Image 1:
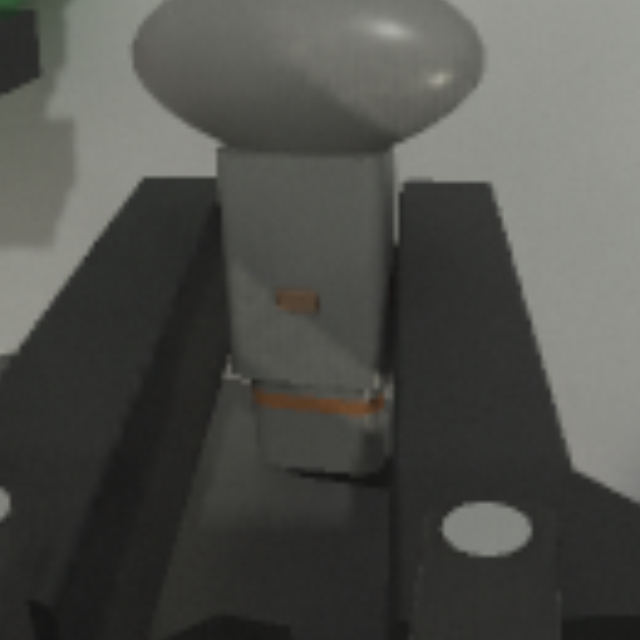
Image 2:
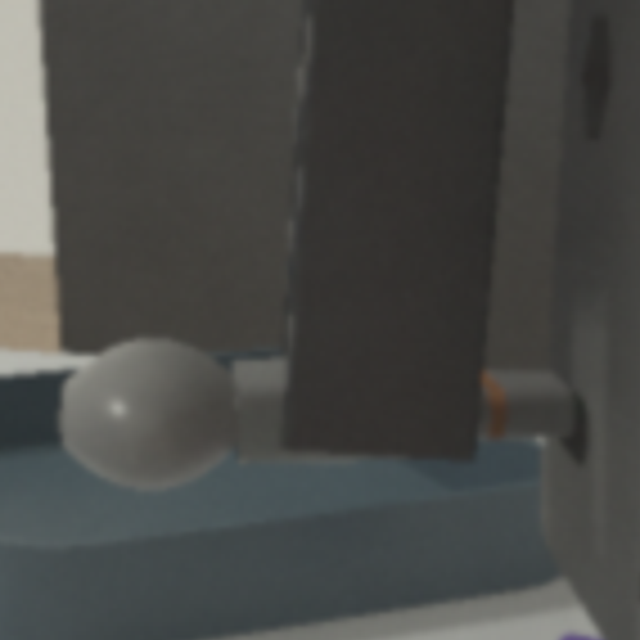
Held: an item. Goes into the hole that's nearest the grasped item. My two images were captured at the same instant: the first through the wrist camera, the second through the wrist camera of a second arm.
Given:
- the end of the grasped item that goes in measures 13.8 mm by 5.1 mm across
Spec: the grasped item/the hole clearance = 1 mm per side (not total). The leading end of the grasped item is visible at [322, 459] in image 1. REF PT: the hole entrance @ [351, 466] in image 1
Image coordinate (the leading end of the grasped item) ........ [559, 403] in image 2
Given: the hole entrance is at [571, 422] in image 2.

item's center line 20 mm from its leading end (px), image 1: [311, 279]
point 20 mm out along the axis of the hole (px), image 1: [348, 291]
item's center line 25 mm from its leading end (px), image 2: [317, 408]
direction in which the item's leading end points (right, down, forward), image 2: [1.00, -0.02, 0.03]
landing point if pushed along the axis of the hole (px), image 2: [578, 403]
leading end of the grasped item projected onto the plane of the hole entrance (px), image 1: [322, 475]

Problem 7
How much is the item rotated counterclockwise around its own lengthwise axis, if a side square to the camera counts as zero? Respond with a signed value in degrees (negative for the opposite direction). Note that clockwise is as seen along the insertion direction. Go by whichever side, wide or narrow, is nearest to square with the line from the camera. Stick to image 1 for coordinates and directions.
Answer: -18.7

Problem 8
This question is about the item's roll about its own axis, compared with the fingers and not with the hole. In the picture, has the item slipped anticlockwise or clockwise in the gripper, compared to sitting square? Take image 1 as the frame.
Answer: clockwise

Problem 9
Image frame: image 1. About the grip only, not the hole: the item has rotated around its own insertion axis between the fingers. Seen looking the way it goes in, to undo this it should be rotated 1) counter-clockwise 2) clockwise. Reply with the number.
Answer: 1

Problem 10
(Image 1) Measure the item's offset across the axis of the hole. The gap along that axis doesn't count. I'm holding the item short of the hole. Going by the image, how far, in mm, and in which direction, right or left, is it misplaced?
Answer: 3.1 mm, left

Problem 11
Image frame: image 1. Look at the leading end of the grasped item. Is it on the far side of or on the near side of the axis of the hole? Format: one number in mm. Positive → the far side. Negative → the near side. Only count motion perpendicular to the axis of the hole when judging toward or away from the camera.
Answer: -1.7

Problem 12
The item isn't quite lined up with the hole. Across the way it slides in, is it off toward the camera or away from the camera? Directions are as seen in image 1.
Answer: toward

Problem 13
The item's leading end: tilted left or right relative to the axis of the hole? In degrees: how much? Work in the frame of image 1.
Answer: 1.6° right

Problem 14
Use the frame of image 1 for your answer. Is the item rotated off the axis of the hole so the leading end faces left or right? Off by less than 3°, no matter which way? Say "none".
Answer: none

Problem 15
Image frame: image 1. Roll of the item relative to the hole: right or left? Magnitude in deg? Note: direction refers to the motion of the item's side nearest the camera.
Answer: 1.7° right
